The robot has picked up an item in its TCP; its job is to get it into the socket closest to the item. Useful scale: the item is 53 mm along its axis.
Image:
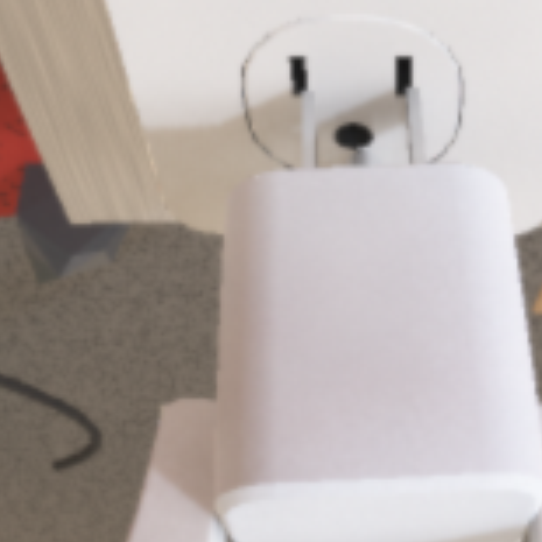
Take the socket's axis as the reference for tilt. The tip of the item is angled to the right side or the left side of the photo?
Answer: It is angled to the left side.
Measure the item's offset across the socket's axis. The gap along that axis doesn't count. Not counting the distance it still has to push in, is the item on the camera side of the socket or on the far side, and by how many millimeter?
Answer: On the far side, 4.1 mm.
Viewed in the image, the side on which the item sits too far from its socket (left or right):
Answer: Right
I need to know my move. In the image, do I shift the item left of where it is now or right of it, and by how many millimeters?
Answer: Left of it, 1.3 mm
